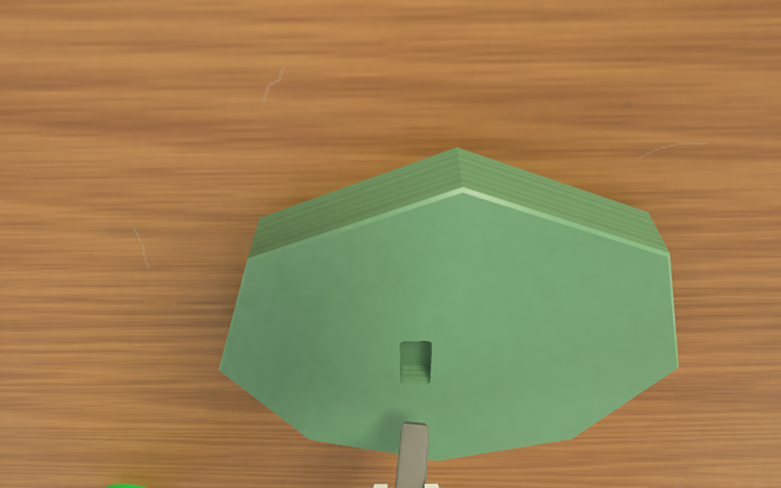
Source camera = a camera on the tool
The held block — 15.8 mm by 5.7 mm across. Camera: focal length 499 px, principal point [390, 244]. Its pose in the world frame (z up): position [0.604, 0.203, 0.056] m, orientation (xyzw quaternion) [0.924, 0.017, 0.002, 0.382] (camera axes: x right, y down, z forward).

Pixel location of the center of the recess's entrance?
[415, 364]
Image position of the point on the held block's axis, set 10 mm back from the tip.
[411, 483]
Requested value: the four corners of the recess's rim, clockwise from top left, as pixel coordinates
[399, 341], [432, 340], [430, 384], [400, 384]
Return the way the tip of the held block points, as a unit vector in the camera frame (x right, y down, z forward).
[0.12, -0.74, 0.67]
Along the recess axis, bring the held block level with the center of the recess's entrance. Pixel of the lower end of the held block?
[414, 401]
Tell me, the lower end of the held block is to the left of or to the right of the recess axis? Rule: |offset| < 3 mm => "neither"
neither
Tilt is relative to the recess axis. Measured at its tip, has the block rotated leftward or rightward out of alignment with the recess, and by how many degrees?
Rightward, 6°
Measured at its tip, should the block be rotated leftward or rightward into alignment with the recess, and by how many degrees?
Leftward, 6°
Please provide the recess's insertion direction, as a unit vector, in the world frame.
[0.00, 0.00, -1.00]
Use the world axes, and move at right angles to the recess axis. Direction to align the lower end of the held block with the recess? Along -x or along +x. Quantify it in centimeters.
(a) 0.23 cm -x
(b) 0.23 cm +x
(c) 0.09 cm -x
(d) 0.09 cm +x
c
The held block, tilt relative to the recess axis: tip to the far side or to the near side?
Near side
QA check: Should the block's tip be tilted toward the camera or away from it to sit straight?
The tip should be tilted 3° away from the camera.
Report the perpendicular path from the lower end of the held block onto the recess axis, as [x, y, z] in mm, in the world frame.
[-0.9, 15.8, 0.0]
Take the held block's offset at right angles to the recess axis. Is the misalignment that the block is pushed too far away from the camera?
Yes
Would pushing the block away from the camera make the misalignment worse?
Yes
